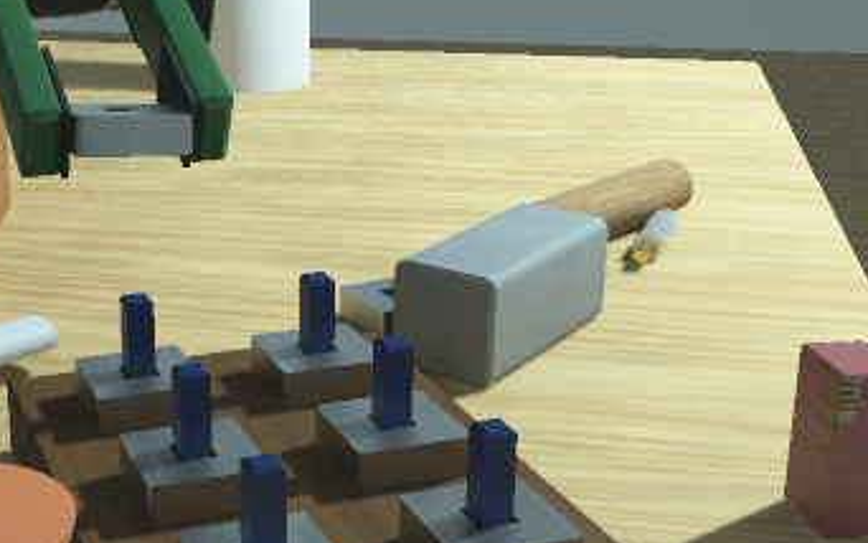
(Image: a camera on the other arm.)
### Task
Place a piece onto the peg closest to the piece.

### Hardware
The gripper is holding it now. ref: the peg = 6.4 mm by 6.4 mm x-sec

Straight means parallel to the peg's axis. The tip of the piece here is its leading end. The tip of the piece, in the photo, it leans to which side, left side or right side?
left

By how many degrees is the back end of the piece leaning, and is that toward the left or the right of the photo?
3°, toward the right.

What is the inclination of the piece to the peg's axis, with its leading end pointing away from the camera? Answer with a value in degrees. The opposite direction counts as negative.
-7

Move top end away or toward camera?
toward

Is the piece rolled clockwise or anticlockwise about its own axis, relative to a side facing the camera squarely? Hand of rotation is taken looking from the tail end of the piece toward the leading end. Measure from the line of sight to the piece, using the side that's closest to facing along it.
Anticlockwise

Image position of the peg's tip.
[136, 296]

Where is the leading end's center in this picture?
[121, 149]

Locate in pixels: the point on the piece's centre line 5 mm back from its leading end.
[121, 127]

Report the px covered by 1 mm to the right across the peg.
4.4

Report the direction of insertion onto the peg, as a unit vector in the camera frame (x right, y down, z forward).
[0.02, 0.95, 0.30]

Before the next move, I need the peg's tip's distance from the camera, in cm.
32.9 cm

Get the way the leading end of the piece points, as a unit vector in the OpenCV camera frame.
[-0.02, 0.98, 0.18]

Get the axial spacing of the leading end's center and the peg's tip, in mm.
34 mm

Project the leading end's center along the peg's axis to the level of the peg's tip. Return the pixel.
[126, 296]

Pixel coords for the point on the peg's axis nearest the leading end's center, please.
[131, 150]

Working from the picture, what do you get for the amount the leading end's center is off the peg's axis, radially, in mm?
2 mm
